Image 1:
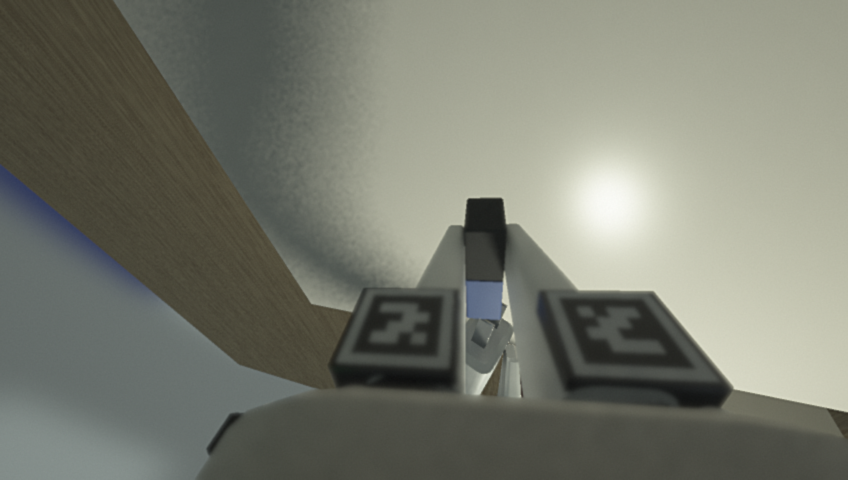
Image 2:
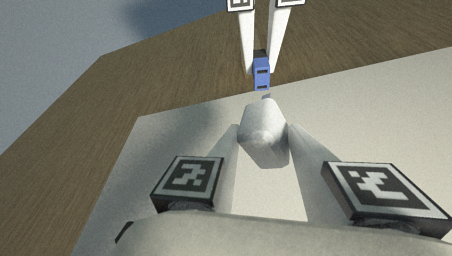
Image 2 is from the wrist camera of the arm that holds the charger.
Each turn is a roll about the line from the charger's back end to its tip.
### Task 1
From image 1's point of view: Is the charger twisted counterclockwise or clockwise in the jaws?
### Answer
Clockwise
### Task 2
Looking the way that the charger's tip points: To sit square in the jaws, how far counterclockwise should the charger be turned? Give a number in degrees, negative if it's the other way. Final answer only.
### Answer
-28
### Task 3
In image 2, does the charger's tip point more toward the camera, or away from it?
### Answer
Away
